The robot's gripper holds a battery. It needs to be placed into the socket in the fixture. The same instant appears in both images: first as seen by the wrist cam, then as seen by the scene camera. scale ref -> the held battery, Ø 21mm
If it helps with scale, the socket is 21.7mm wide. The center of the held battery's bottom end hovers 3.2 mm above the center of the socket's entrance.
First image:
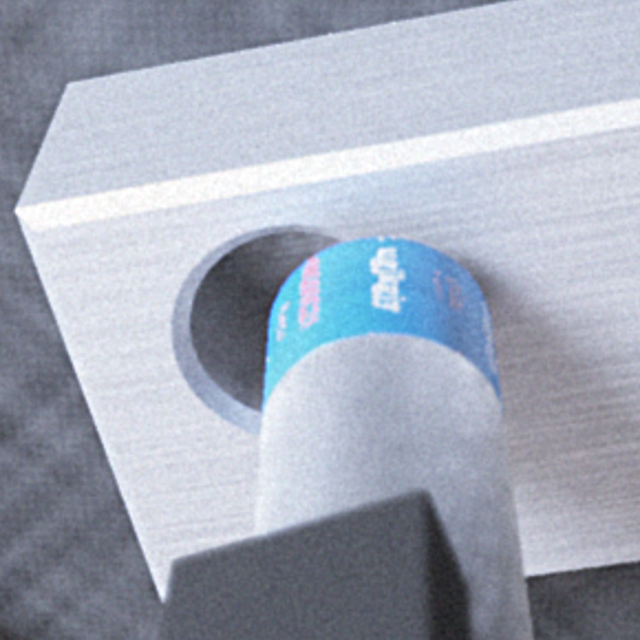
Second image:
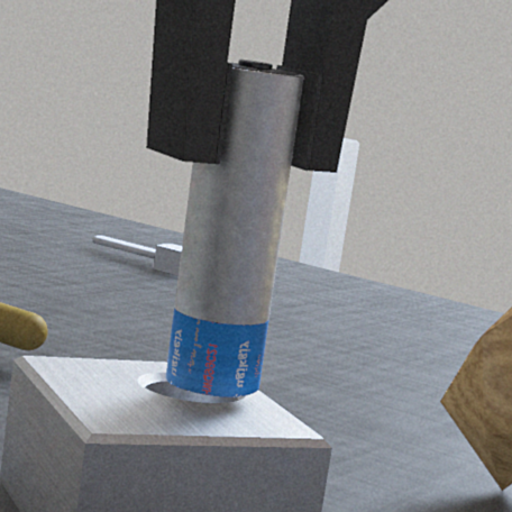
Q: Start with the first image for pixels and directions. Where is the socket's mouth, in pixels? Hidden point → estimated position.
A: x=298, y=339

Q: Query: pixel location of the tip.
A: x=380, y=332

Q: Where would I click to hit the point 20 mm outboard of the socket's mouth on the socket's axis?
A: x=286, y=460

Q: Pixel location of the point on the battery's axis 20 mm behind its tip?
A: x=384, y=460

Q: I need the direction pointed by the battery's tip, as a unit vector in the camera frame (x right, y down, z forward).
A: [-0.02, -0.63, 0.78]

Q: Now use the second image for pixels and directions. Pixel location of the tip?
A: x=212, y=383

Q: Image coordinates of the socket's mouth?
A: x=192, y=387

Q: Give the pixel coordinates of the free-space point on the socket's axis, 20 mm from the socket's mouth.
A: x=204, y=301

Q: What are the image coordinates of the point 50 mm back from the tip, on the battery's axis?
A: x=242, y=161

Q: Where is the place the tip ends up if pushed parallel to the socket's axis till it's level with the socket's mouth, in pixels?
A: x=210, y=397

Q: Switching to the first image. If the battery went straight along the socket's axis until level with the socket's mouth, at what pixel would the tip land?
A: x=380, y=315

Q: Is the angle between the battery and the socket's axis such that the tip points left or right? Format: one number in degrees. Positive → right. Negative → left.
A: -2

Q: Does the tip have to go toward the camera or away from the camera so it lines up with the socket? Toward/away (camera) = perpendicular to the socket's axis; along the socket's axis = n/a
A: Away

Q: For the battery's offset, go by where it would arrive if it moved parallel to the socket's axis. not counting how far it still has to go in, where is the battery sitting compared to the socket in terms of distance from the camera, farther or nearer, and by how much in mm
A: nearer, 3.3 mm

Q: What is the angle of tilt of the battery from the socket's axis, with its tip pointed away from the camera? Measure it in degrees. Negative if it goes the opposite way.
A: -1

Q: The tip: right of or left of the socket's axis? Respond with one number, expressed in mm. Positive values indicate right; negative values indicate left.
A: 7.8
